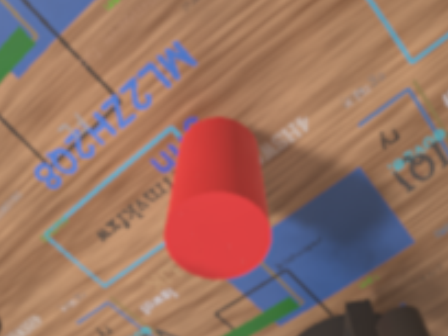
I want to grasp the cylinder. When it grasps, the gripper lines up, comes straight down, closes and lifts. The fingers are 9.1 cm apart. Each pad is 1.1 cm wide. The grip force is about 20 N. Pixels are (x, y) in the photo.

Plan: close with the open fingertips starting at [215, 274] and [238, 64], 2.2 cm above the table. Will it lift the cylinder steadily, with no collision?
Yes
